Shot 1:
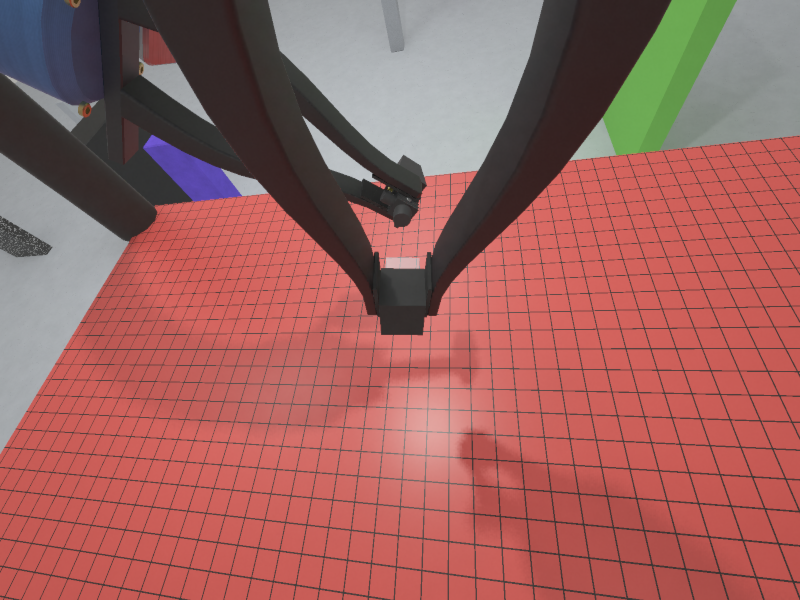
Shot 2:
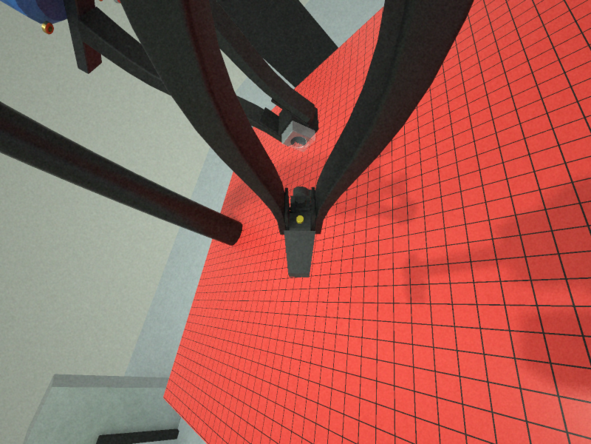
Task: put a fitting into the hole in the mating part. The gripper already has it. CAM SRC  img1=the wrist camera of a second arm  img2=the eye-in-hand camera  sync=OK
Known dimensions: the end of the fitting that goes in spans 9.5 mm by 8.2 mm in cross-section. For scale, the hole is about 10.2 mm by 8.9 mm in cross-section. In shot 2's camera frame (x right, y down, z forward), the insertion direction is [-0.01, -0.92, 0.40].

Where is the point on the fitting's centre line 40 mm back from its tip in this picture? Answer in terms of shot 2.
[299, 267]
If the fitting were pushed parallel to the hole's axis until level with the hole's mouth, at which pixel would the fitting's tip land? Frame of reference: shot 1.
[401, 271]
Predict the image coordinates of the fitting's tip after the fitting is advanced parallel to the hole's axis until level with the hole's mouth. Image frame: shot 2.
[300, 142]
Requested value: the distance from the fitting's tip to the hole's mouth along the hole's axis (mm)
32 mm
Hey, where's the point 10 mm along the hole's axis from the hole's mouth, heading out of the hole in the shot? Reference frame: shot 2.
[298, 156]
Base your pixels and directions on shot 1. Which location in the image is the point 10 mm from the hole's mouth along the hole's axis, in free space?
[402, 252]
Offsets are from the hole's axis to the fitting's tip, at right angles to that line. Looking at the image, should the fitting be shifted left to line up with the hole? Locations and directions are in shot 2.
Yes
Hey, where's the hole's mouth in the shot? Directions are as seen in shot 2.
[298, 142]
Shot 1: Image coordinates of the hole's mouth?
[402, 270]
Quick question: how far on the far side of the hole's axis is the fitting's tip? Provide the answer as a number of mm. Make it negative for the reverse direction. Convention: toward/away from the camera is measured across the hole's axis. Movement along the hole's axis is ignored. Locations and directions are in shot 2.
0
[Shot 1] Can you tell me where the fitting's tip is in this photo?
[401, 220]
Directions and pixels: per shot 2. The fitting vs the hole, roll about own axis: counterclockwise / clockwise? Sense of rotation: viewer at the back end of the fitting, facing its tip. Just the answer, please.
counterclockwise
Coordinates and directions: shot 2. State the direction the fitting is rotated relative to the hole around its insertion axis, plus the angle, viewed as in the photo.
counterclockwise, 32°
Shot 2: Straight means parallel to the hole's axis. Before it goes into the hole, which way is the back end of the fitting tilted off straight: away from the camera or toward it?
The back end is tilted 3° away from the camera.
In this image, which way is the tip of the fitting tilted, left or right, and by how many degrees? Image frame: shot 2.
Right, 2 degrees
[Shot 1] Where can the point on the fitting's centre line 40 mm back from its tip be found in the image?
[406, 171]
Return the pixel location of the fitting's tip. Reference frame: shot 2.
[300, 190]
